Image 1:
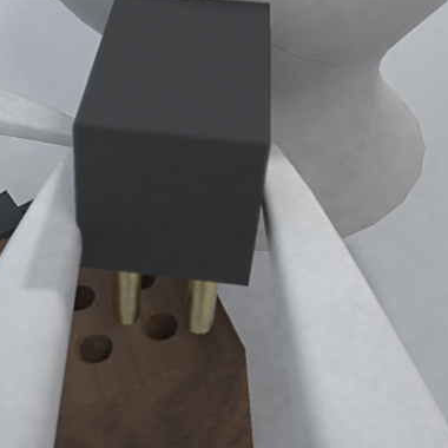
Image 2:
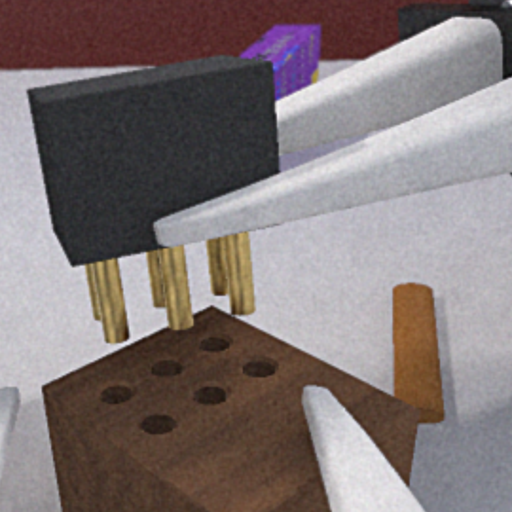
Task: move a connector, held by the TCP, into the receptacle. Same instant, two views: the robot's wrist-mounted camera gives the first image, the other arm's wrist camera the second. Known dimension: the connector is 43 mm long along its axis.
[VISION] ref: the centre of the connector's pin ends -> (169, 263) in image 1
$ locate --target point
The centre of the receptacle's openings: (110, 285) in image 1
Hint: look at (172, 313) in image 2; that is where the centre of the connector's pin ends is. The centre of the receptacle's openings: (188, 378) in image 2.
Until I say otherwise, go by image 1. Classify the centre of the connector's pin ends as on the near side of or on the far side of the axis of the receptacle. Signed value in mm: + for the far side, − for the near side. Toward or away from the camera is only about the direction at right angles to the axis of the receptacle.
-4

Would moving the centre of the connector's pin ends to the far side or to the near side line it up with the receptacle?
Far side

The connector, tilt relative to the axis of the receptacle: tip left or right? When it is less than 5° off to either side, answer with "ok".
Left

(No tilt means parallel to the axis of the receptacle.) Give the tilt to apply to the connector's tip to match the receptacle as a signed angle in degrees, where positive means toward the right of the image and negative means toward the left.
+8.9°

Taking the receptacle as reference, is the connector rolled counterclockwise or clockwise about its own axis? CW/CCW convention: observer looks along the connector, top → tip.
Clockwise

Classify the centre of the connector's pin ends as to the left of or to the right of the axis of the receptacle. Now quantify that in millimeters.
11 mm right

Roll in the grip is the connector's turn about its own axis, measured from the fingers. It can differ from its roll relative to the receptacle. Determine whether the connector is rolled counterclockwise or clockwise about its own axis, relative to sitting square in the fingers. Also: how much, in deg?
5.6° clockwise

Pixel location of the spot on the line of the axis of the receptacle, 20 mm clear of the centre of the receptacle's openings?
(92, 208)

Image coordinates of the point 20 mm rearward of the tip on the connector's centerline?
(175, 178)

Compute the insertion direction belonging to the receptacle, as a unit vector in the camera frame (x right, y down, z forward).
[0.13, 0.79, 0.60]

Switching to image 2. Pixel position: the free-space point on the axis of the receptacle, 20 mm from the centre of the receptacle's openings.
(183, 281)

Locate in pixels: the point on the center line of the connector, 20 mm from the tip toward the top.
(159, 211)

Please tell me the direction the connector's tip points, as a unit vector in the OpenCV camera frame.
[0.14, 0.90, 0.41]

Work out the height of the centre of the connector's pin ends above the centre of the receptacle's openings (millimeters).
7

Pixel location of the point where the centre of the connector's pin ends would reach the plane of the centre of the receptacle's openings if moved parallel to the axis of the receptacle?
(174, 345)

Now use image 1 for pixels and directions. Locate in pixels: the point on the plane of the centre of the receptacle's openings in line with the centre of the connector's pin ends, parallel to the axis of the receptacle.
(173, 289)
